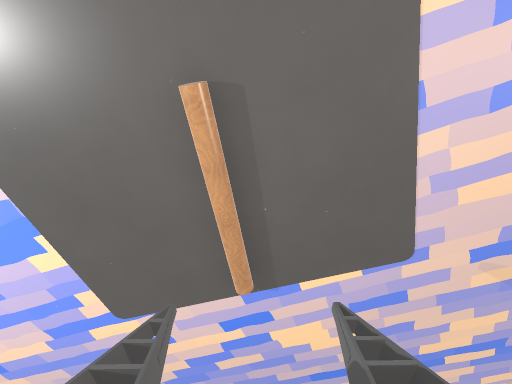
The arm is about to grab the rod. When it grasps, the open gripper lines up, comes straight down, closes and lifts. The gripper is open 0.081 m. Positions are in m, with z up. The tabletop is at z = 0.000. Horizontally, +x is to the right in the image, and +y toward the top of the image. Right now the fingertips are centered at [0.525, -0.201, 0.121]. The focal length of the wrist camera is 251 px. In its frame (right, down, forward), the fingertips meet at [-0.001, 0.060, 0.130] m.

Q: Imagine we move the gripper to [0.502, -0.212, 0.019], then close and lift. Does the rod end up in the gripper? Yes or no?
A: No

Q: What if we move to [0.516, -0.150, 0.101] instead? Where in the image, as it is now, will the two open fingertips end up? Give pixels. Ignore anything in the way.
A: [151, 203] and [317, 201]

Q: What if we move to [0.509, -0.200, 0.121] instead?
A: [143, 306] and [301, 304]

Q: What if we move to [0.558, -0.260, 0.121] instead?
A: [242, 367] and [369, 366]

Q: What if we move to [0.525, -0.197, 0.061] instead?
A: [197, 229] and [309, 228]

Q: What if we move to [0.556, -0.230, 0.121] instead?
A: [238, 340] and [378, 338]

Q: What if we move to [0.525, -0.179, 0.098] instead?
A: [180, 244] and [326, 243]

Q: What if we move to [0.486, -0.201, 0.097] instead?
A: [121, 273] and [257, 272]

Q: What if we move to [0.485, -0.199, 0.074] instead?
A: [134, 244] and [254, 243]
